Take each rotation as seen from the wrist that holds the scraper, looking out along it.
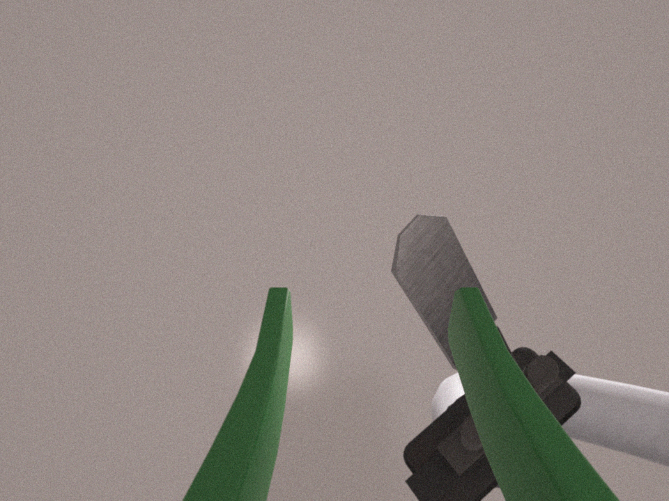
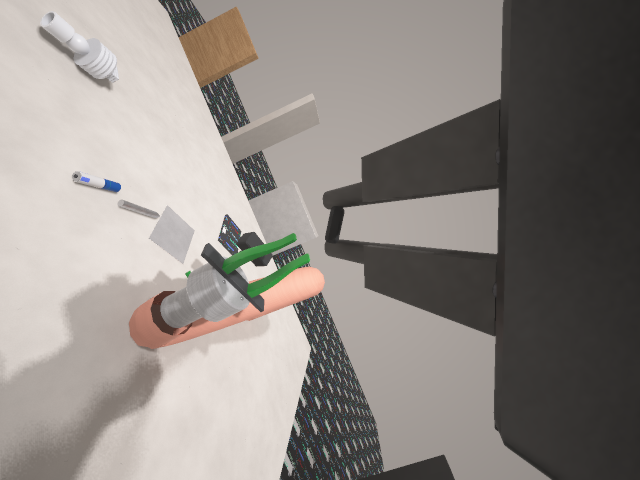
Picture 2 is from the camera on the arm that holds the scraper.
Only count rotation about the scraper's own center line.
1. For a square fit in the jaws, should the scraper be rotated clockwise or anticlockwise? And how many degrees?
Anticlockwise, 14 degrees
